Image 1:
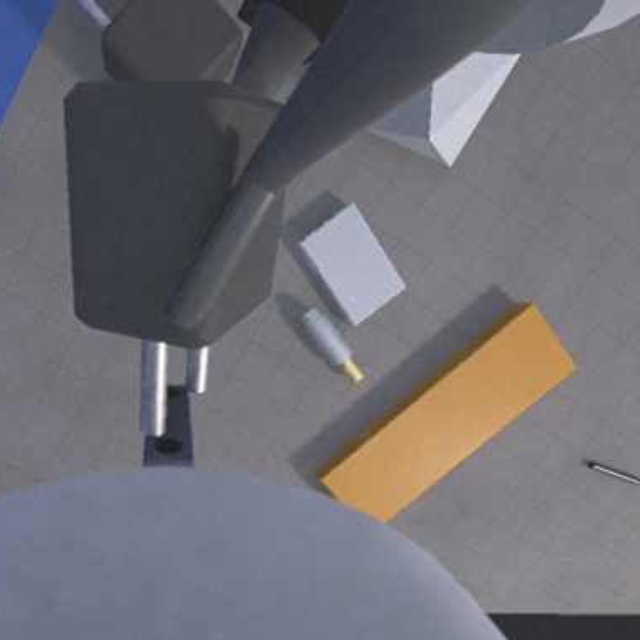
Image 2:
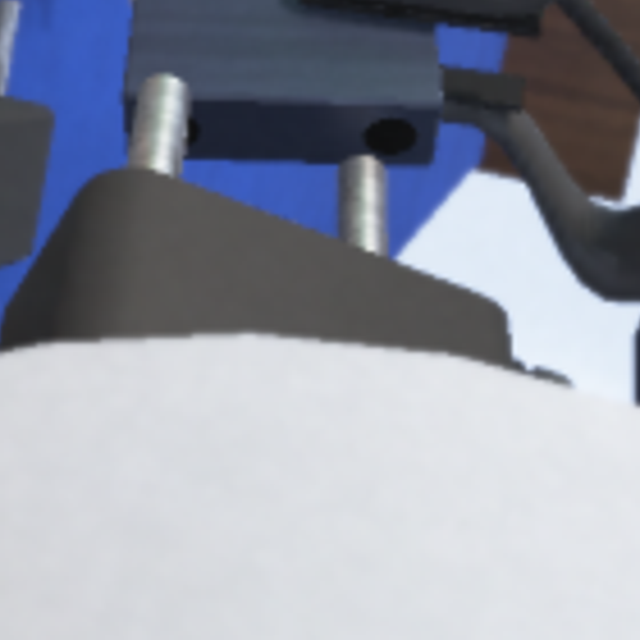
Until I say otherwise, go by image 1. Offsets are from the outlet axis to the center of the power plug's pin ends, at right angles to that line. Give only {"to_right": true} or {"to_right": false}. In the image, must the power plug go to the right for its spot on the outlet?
{"to_right": false}
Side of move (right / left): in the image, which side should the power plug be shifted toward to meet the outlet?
Left
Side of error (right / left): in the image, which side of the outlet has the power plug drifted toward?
Right
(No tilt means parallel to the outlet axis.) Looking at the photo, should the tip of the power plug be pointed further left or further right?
It should be pointed further right.
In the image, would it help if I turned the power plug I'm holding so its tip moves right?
Yes
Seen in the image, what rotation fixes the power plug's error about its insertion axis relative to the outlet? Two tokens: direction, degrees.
anticlockwise 26
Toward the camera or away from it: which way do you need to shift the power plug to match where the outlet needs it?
Toward
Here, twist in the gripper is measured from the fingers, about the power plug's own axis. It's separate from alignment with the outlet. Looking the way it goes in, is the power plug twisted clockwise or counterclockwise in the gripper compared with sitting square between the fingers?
It's twisted clockwise in the gripper.
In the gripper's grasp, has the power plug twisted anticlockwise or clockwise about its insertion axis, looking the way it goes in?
Clockwise
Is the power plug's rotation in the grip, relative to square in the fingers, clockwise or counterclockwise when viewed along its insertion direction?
Clockwise
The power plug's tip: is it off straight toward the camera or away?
Toward, by 2°.
